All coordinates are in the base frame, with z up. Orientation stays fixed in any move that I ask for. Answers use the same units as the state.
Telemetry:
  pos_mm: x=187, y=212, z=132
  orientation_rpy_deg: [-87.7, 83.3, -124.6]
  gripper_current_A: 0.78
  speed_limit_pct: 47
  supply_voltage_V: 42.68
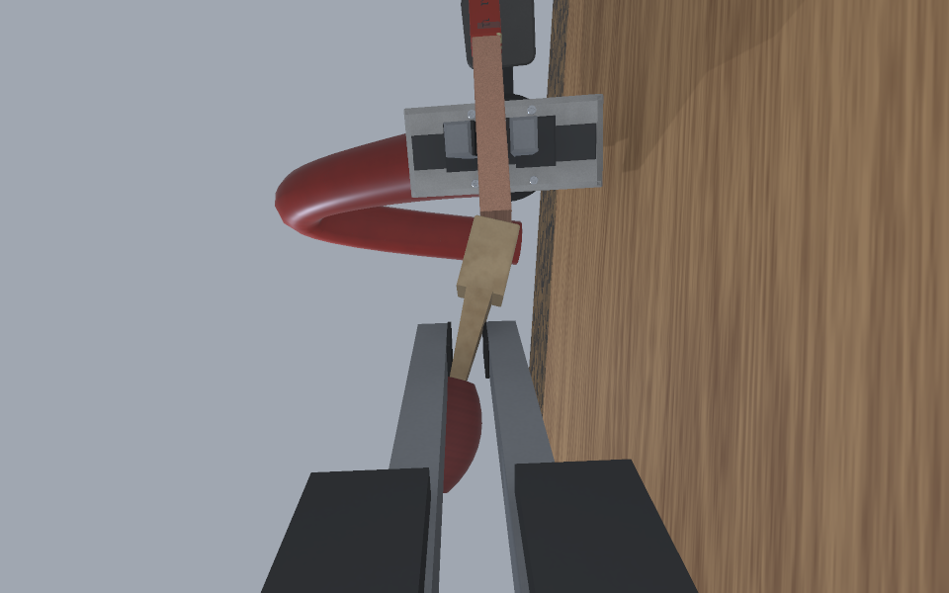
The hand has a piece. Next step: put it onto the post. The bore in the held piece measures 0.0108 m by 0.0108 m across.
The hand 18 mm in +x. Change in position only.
x=18, y=0, z=0
